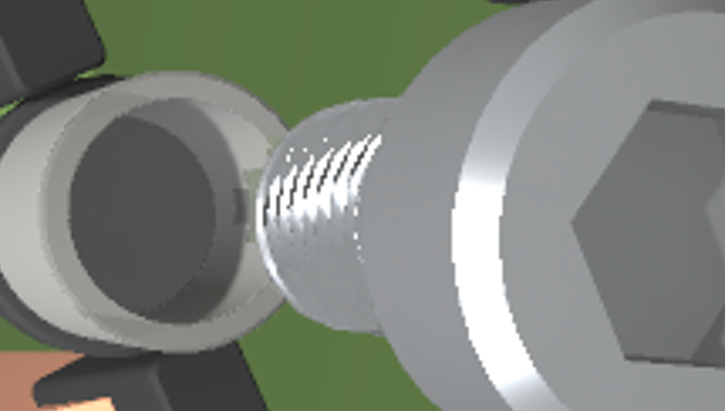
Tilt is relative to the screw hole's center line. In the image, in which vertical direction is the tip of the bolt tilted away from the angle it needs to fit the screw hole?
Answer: Up
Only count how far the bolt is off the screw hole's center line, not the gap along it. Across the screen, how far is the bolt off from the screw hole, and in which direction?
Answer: 7.1 mm to the right
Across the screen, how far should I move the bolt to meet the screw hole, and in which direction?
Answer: 7.1 mm to the left
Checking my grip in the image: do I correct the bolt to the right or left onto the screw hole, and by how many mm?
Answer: Left, 7.1 mm
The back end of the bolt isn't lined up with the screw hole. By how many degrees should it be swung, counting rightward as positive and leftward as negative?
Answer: -2°
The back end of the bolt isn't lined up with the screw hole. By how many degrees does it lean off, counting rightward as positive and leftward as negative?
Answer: +2°
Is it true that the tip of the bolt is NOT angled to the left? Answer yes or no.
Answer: no
